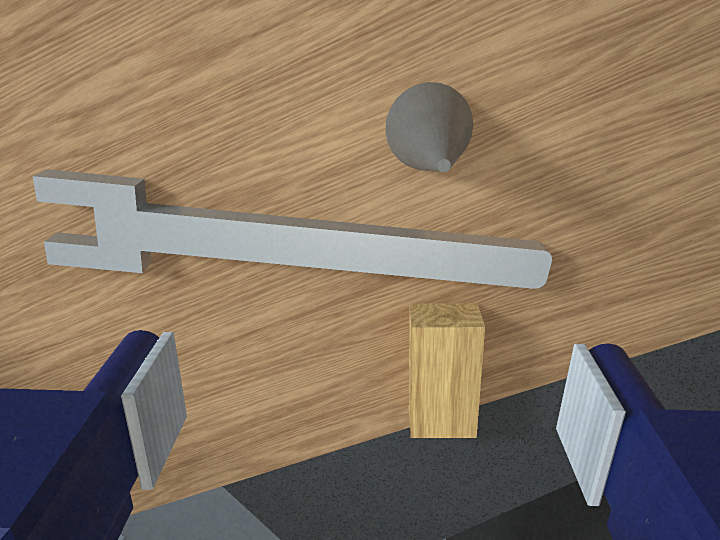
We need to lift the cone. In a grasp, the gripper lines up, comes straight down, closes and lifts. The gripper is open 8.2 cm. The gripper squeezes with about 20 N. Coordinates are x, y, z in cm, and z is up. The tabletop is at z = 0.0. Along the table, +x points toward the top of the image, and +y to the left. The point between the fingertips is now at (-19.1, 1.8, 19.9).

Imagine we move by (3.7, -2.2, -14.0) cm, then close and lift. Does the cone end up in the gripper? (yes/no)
no

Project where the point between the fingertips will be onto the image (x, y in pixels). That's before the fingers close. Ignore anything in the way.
(430, 101)

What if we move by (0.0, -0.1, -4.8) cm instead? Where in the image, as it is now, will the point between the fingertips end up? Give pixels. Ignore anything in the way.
(376, 280)

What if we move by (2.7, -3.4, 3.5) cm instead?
(623, 385)
